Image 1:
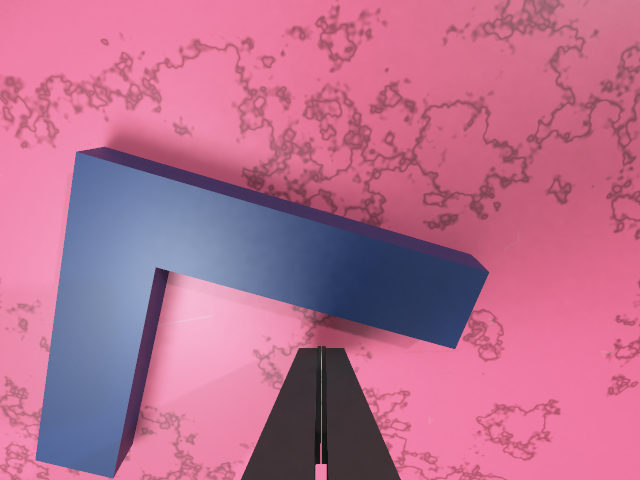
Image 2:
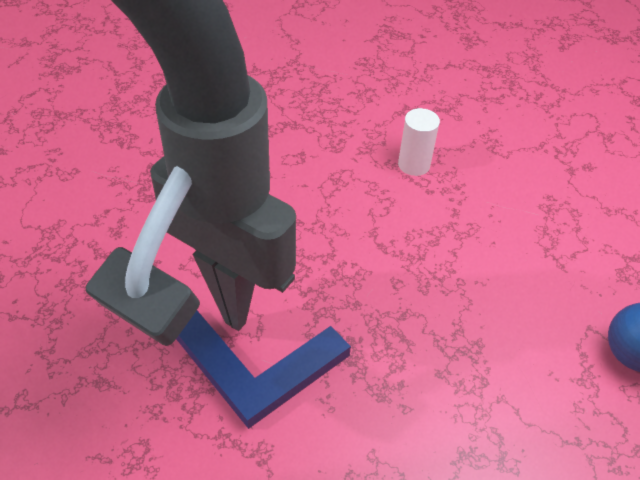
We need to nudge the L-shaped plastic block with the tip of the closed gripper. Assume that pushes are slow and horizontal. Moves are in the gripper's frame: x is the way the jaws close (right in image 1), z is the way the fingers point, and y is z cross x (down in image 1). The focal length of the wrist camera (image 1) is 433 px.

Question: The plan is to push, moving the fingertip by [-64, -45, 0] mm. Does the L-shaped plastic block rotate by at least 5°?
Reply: No
